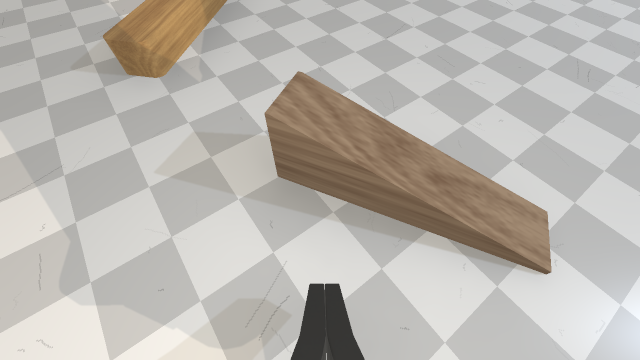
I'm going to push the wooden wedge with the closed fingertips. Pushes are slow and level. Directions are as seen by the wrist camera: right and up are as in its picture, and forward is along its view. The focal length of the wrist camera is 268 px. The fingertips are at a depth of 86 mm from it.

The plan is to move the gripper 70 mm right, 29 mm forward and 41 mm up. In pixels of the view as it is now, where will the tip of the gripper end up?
(485, 170)

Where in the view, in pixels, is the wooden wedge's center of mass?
(374, 165)

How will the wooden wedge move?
It slides, and turns counterclockwise by about 20° (seen from above).
